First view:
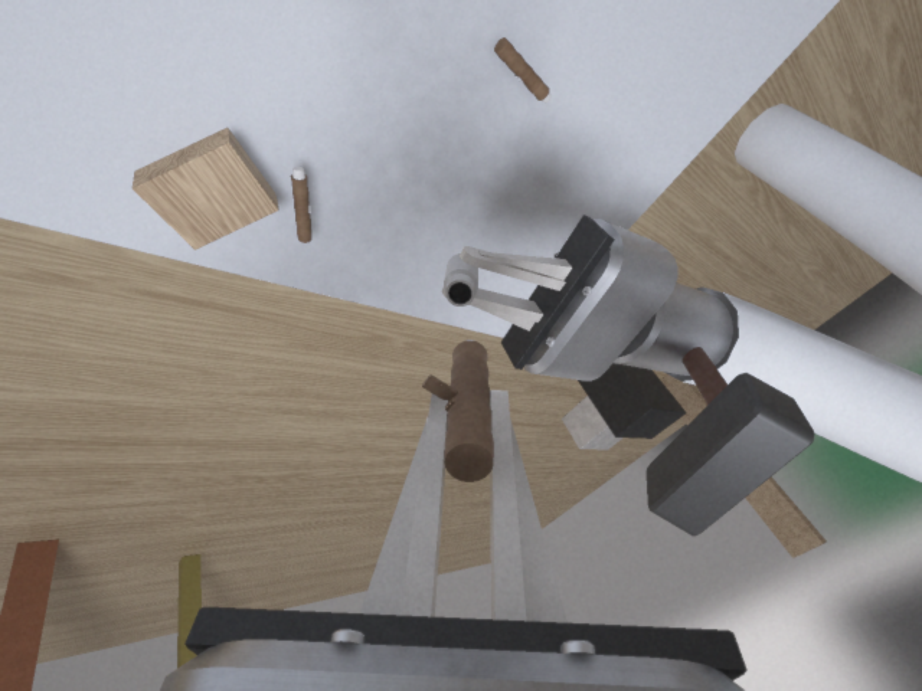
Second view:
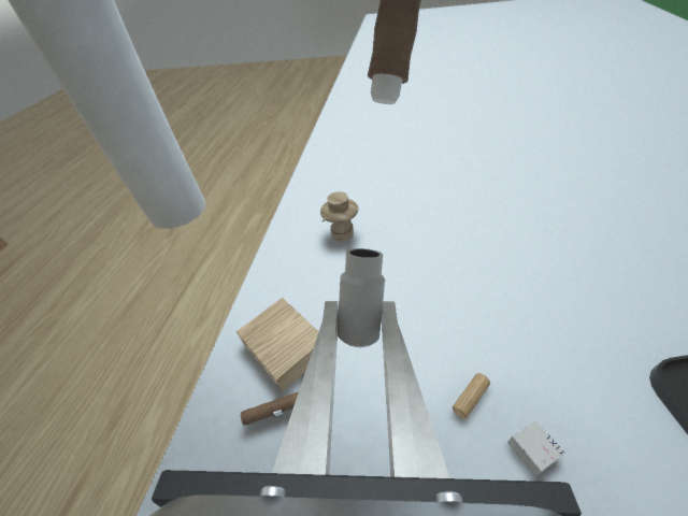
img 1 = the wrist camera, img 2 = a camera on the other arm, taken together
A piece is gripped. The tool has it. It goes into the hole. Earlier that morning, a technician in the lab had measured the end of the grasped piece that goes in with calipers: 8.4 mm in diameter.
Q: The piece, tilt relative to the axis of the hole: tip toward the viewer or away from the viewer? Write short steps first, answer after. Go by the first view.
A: Tip at (470, 348)
50 mm back along its center line: (469, 436)
If it were straight, that would be at (466, 451)
The difference has a component of 14.3 px toward the viewer
At about 3.15 px/mm, that's 14.3 / 3.15 = 4.5 mm
Its tail end leans asin(4.5 / 50) = 5° that way, so its tip points away from the viewer
So: away

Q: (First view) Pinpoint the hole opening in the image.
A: (460, 293)

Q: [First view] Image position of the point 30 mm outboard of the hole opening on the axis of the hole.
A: (457, 325)

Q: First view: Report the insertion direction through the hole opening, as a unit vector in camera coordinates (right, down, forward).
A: [0.04, -0.49, 0.87]

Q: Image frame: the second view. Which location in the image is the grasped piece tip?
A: (383, 101)

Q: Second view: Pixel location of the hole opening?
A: (364, 253)

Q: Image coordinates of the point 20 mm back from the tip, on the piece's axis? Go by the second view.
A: (396, 22)

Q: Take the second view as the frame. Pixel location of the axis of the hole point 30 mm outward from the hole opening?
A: (371, 161)

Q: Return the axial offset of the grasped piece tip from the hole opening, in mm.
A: 46.8 mm

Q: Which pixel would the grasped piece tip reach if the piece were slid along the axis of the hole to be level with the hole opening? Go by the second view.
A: (370, 257)

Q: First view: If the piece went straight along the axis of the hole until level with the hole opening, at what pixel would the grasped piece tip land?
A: (471, 294)

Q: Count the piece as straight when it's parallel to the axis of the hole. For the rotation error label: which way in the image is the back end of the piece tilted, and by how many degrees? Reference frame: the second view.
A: Right, 5°

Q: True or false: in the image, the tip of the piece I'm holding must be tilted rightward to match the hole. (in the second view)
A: True
